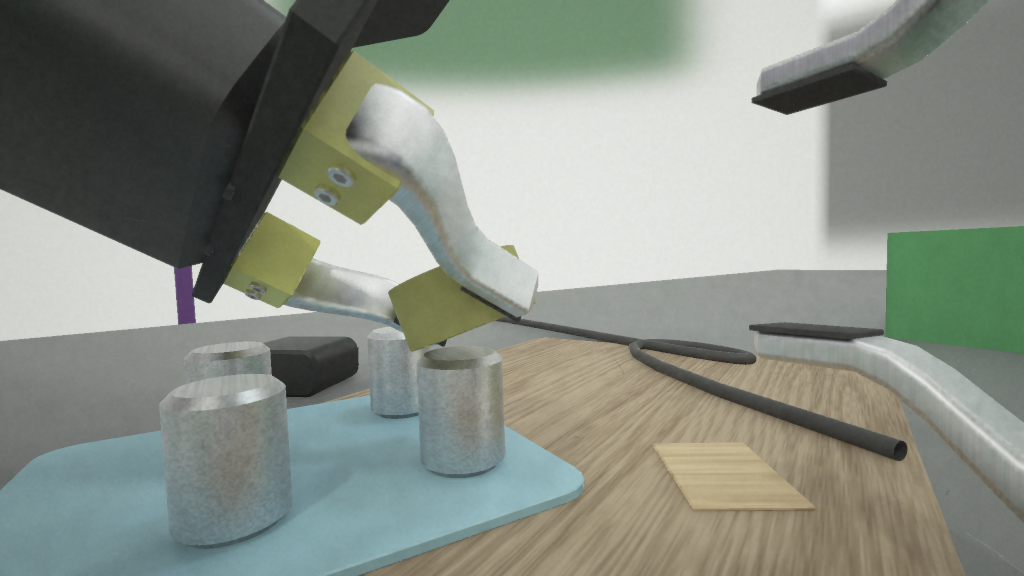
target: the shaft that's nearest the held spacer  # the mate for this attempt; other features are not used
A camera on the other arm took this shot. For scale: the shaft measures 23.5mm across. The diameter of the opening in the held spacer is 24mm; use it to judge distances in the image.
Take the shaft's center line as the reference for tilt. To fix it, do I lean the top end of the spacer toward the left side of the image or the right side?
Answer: Right side
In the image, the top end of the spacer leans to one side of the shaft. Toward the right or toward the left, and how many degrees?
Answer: Toward the left, 19°
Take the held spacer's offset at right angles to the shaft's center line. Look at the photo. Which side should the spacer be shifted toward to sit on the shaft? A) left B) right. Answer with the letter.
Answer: A
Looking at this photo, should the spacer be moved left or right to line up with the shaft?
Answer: It should be moved left.
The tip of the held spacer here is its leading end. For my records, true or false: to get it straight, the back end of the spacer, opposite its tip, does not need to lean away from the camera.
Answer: True
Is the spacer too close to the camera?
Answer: No.
